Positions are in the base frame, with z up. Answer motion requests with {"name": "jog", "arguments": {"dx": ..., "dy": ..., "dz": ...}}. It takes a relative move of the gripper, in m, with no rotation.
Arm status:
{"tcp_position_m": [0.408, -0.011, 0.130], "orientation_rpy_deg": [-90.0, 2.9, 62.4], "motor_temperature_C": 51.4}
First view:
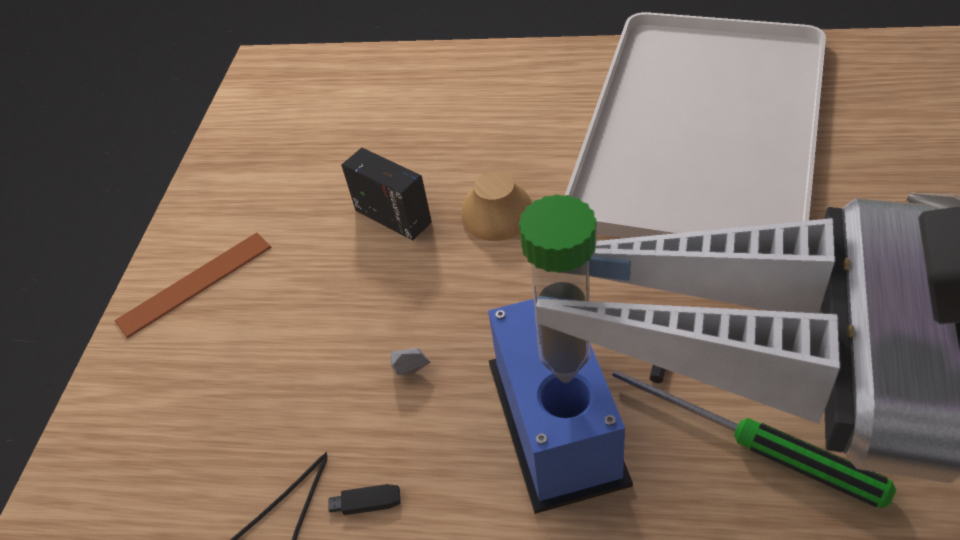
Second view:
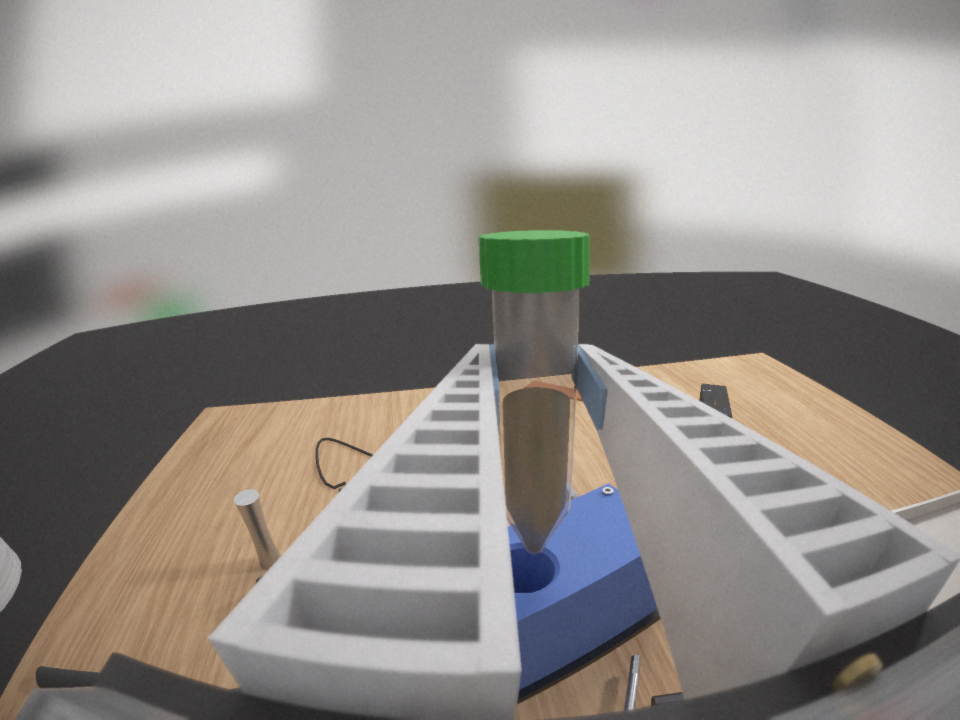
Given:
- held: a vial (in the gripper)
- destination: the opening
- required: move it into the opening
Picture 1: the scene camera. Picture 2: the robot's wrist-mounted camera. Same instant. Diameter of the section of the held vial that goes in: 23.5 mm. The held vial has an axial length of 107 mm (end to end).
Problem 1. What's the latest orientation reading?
[-90.0, 2.9, 62.4]
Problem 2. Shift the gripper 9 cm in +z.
{"name": "jog", "arguments": {"dx": 0.000, "dy": 0.000, "dz": 0.090}}
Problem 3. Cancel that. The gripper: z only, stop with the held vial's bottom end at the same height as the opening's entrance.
{"name": "jog", "arguments": {"dx": 0.000, "dy": 0.000, "dz": -0.009}}
